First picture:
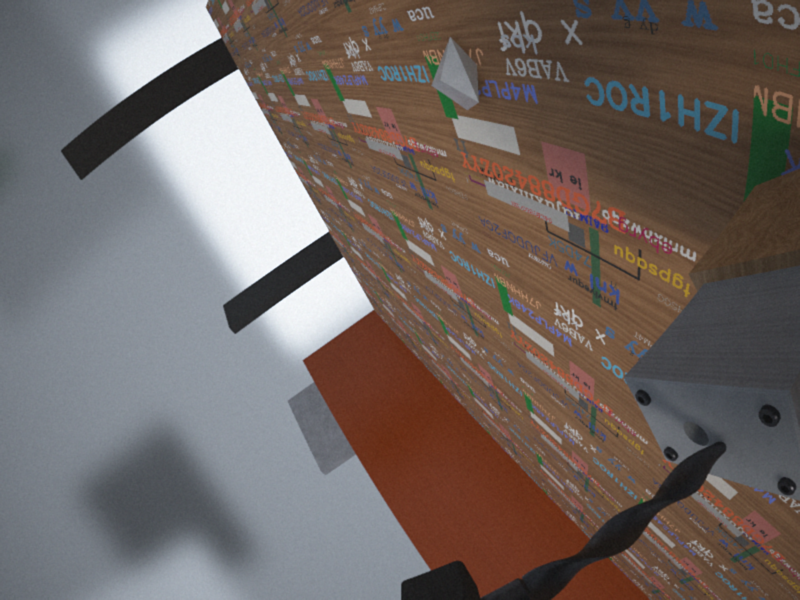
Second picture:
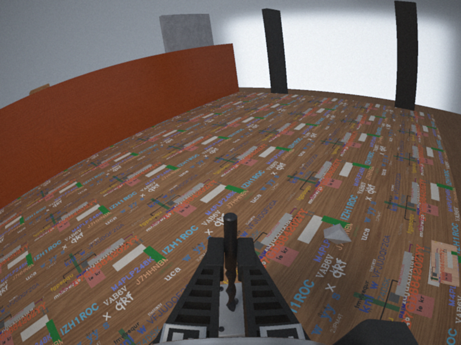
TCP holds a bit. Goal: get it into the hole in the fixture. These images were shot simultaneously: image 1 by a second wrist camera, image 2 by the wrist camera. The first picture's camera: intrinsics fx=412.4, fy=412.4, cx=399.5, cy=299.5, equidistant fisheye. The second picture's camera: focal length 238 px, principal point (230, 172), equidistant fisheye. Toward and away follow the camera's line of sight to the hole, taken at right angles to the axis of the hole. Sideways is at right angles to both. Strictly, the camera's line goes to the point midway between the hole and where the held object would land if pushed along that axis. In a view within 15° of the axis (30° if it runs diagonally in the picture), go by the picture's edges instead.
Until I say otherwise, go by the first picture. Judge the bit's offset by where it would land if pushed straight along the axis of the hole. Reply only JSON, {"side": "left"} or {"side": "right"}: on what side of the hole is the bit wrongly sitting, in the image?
{"side": "right"}

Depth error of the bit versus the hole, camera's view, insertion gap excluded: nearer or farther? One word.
nearer

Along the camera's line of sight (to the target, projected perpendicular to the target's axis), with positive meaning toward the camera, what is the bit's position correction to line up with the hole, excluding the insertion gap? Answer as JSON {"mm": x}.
{"mm": -3.3}

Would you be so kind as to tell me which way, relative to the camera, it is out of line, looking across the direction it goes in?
Toward the camera

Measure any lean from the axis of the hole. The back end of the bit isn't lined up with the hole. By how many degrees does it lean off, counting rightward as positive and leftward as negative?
-9°

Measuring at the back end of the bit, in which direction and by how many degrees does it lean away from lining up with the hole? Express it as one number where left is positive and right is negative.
+9°

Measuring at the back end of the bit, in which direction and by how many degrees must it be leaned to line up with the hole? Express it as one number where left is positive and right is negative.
-9°
